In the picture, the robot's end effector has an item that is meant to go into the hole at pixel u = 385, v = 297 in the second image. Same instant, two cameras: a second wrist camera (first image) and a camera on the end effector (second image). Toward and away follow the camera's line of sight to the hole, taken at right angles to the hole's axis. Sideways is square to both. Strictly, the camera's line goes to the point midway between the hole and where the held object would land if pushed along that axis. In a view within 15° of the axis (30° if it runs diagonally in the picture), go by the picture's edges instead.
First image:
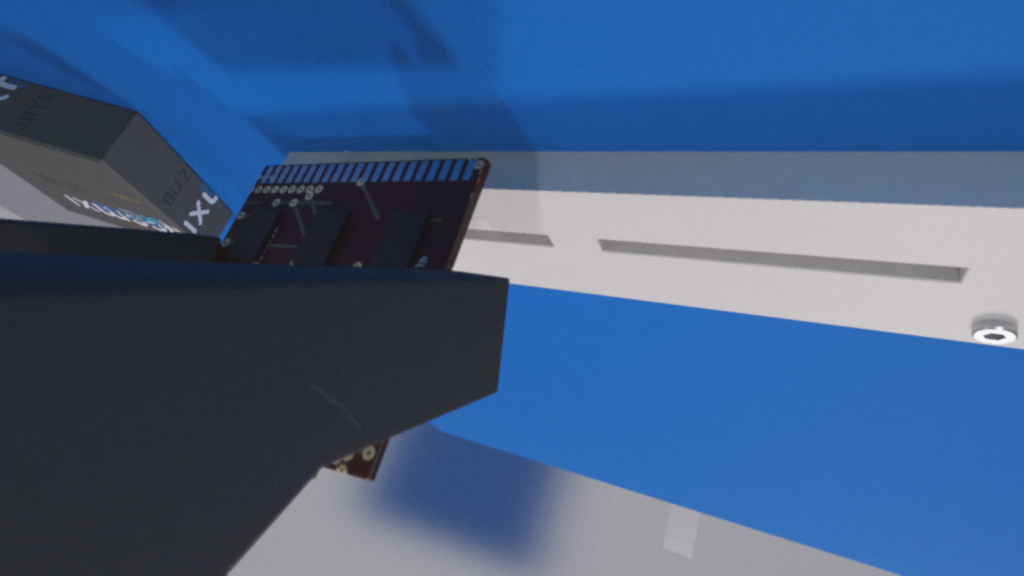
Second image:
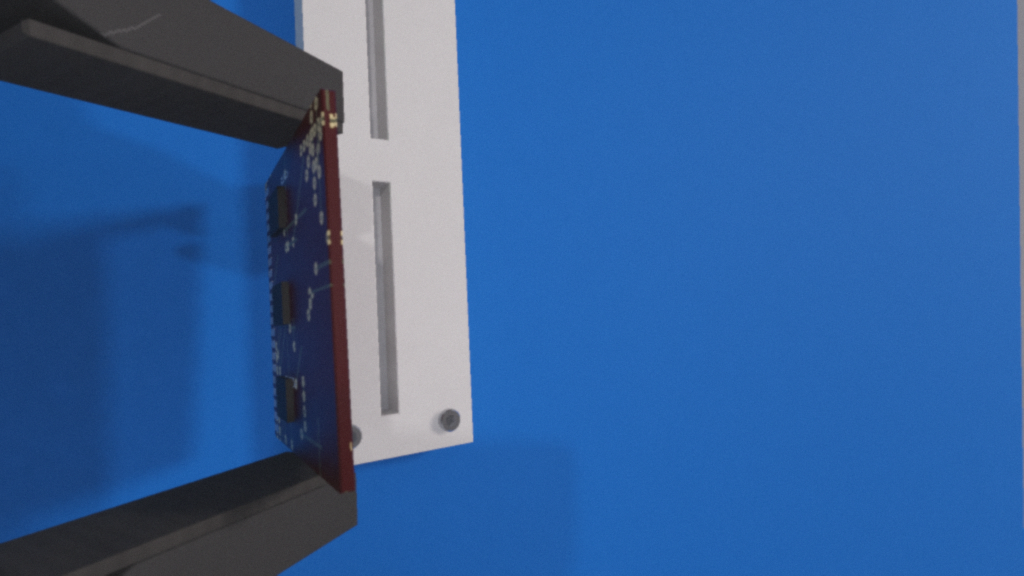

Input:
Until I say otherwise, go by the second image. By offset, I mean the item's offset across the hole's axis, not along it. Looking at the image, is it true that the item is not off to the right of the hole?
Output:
Yes
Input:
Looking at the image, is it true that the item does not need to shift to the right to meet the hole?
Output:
No
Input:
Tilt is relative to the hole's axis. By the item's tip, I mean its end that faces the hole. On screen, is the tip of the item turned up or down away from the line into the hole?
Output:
down
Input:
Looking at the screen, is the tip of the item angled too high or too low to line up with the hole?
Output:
Too low
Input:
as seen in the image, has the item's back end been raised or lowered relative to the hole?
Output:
it's been raised.
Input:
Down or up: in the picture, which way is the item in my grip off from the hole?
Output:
down
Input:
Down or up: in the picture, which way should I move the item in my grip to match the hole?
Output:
up
